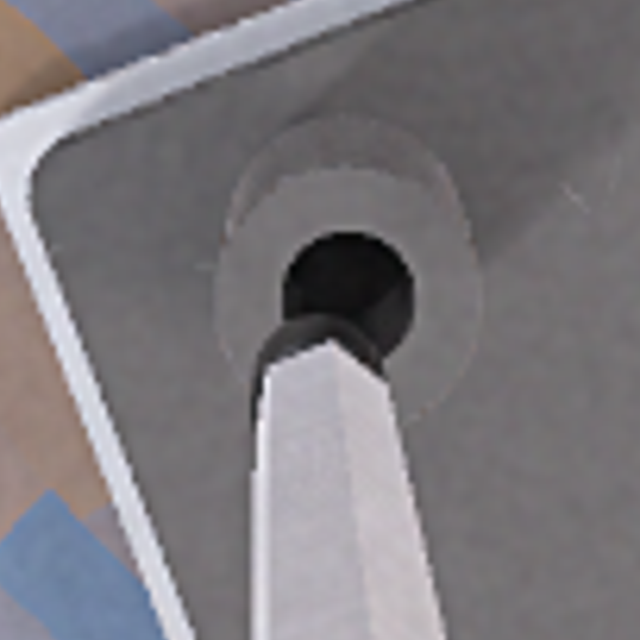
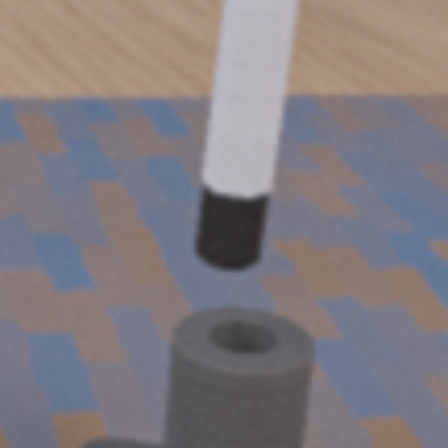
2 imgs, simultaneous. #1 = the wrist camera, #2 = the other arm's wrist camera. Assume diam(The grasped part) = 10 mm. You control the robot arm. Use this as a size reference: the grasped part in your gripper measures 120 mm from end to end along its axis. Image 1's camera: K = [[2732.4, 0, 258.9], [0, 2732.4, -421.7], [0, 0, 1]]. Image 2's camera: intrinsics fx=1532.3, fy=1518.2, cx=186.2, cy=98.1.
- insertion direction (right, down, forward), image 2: [-0.08, 0.95, 0.31]
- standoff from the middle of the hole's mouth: 1.34 cm
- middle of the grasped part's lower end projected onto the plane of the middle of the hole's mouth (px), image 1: (318,342)
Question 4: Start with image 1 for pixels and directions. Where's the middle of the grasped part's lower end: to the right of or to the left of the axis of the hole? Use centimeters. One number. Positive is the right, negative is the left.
-0.24
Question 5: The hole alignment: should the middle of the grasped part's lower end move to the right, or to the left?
right
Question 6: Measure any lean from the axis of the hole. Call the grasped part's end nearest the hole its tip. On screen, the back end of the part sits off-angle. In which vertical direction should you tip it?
Down
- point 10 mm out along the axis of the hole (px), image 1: (349,325)
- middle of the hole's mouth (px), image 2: (243,337)
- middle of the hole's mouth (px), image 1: (348,299)
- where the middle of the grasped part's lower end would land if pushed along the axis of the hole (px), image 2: (218,340)
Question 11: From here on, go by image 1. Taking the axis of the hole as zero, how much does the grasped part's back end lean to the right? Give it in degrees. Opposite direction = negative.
1
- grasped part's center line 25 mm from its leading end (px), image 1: (325,451)
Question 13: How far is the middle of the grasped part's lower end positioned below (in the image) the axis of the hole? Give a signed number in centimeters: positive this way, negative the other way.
0.34
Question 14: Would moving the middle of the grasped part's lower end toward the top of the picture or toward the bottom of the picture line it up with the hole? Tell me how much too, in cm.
up, 0.34 cm
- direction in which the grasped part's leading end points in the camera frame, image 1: [0.00, 0.10, 0.99]
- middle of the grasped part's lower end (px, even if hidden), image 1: (318,380)
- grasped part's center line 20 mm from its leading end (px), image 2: (243,133)
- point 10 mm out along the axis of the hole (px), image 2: (249,277)
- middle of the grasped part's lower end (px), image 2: (226,260)
